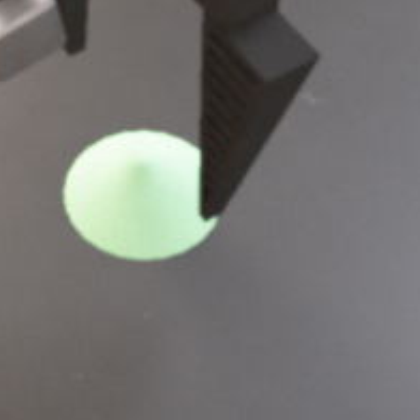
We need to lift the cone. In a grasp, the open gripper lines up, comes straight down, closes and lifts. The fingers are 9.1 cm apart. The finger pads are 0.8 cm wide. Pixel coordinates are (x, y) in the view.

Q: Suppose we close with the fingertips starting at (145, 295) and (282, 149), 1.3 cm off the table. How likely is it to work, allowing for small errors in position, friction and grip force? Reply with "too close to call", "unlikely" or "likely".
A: unlikely
